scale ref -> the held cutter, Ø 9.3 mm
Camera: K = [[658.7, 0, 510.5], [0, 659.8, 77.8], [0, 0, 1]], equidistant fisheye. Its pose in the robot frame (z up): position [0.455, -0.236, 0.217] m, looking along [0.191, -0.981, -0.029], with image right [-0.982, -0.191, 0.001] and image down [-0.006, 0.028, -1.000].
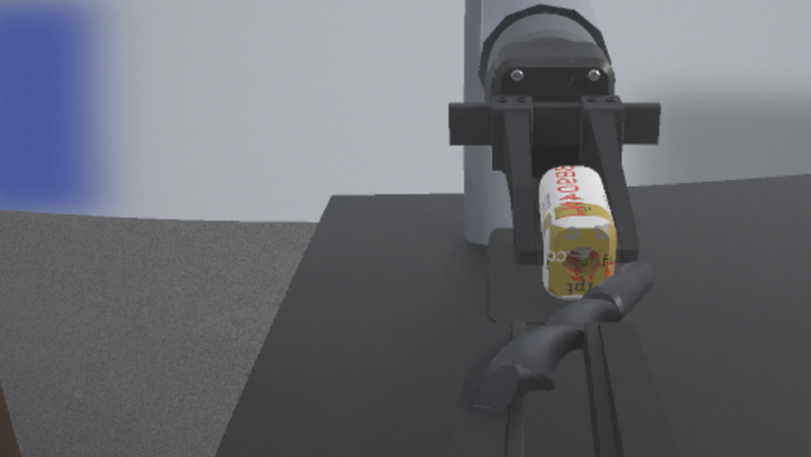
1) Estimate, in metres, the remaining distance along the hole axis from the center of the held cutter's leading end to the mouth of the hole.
0.010 m

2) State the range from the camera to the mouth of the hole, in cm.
18.6 cm

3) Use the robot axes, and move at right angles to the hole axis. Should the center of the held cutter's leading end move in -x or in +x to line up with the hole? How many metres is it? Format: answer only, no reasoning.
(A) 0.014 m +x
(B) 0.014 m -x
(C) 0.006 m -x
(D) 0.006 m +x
A

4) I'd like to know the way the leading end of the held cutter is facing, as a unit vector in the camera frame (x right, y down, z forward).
[0.35, 0.14, 0.92]

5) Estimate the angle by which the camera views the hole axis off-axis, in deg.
32°

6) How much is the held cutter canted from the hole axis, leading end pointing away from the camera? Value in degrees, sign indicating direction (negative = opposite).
+28

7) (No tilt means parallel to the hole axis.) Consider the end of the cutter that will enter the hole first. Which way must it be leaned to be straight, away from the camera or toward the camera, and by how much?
Toward the camera, 28°

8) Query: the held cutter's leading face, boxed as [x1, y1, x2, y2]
[624, 263, 651, 290]

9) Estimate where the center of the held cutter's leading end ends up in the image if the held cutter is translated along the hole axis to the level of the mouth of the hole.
(632, 258)

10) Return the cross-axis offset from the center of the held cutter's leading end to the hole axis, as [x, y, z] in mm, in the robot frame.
[13.8, 2.4, -0.9]

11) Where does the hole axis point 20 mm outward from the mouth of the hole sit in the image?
(589, 302)

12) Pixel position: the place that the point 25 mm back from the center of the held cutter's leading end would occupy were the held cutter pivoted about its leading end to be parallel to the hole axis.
(655, 333)

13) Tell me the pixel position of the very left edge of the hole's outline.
(565, 266)

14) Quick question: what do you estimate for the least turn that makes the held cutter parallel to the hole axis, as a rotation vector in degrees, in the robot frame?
[-24, 1, 21]

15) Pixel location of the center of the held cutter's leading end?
(638, 277)

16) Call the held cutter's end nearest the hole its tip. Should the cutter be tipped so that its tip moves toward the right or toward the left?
Its tip should move toward the left.

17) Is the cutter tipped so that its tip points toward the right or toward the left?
Its tip points toward the right.

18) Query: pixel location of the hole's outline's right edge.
(599, 257)

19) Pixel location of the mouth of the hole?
(582, 262)

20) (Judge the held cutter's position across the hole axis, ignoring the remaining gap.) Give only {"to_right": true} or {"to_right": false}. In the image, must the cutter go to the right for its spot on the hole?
{"to_right": false}

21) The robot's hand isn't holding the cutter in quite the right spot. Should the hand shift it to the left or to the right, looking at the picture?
It should shift it to the left.
